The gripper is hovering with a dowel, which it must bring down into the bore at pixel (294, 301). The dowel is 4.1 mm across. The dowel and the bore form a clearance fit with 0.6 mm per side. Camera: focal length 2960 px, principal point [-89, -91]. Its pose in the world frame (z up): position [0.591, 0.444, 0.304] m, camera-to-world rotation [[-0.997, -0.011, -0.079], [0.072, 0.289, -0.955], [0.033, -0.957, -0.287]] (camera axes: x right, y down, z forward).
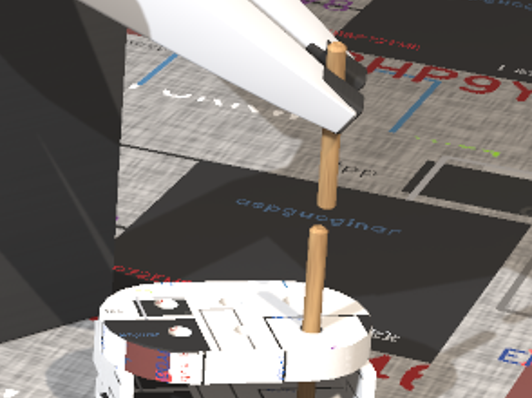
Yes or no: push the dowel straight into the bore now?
No. Swing the dowel's upper end 13° to the far side, pivoting on its tip. Move the dowel 5 mm left and 11 mm to the far side. Then push it straight in.

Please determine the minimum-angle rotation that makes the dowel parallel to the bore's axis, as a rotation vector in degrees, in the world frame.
[12, -3, 0]

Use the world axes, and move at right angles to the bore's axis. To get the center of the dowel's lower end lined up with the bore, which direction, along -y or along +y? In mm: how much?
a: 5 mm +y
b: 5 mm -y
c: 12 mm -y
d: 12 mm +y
c

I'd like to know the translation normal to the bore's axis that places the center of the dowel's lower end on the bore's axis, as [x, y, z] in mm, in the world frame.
[2.9, -11.6, 0.0]
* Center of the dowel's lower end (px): [326, 206]
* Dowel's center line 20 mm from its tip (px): [331, 132]
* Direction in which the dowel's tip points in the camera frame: [0.01, 0.87, 0.49]
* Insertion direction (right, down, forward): [-0.03, 0.96, 0.29]
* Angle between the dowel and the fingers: 54°
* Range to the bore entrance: 69.7 cm
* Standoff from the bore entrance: 28 mm
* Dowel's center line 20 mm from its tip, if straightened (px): [332, 123]
